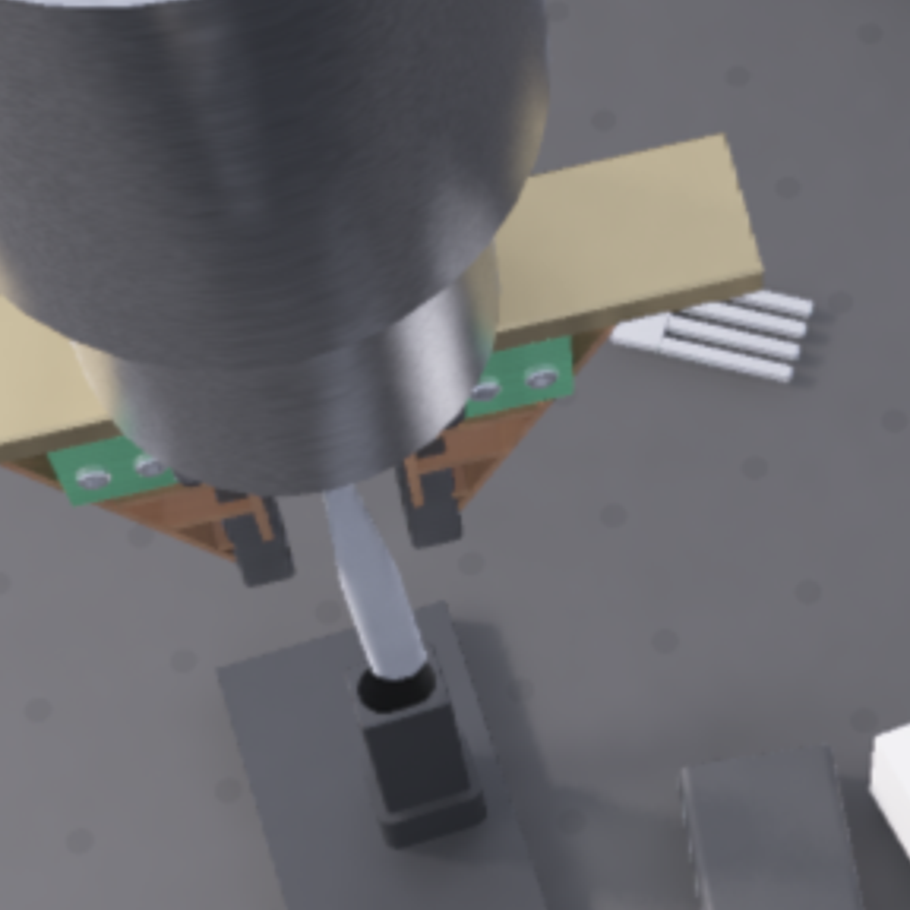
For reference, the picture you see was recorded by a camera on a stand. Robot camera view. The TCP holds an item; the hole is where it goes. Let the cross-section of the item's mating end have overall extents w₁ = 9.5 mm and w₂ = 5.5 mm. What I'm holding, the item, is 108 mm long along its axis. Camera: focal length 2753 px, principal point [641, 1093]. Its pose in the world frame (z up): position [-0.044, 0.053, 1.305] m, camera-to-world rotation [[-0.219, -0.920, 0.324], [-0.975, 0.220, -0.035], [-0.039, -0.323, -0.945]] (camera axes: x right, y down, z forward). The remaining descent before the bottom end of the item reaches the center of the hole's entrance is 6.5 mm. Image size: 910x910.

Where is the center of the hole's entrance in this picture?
[396, 684]
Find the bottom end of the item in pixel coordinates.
[401, 668]
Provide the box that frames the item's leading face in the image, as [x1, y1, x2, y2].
[385, 658, 417, 679]
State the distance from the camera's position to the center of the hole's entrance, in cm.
49.3 cm
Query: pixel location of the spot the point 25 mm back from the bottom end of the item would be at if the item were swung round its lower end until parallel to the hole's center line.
[383, 597]
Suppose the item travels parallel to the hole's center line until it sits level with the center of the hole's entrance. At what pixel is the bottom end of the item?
[406, 686]
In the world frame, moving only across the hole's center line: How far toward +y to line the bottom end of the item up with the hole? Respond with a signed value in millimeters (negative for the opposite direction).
1.5
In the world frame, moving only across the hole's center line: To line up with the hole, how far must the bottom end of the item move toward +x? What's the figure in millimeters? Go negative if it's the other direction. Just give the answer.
0.7
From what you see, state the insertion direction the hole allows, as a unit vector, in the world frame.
[0.00, 0.00, -1.00]
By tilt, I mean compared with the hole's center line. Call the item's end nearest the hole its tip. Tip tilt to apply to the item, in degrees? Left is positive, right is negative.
+2°
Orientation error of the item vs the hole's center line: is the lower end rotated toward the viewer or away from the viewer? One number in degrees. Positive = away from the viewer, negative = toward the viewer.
3
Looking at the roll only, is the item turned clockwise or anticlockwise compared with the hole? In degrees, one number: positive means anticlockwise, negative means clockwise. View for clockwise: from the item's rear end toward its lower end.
-4
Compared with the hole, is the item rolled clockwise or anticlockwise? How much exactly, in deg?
Clockwise, 4°
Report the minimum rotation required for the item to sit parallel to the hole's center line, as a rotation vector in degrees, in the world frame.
[2, 3, 0]
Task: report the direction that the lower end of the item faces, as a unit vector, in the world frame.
[0.05, -0.03, -1.00]
